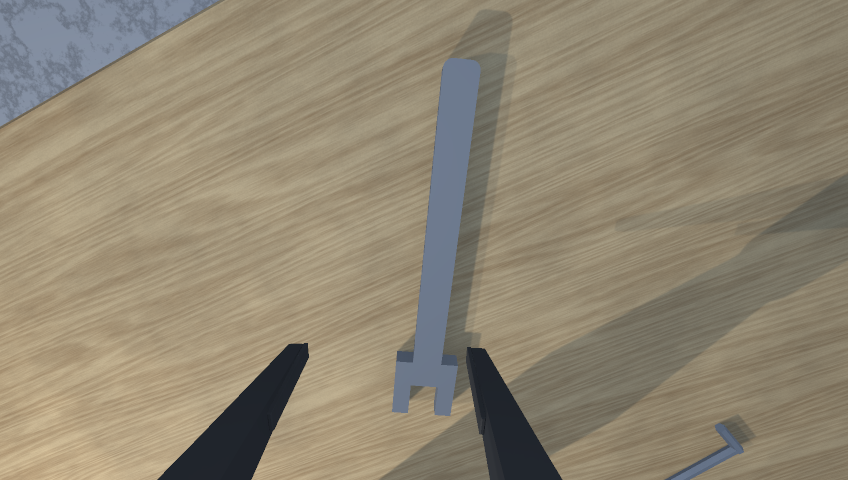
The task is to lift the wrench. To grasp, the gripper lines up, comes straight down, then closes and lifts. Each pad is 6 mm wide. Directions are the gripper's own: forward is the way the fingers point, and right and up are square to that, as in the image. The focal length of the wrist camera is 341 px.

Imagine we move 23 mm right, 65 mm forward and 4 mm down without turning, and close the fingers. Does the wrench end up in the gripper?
No.

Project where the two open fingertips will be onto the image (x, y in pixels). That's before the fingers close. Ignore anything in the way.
(388, 282) and (493, 285)

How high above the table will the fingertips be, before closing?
16 mm
